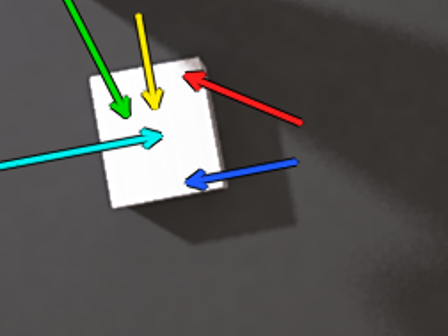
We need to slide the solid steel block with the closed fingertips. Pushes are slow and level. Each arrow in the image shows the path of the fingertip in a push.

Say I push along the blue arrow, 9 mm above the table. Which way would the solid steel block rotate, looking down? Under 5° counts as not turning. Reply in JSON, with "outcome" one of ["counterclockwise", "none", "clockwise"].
{"outcome": "clockwise"}
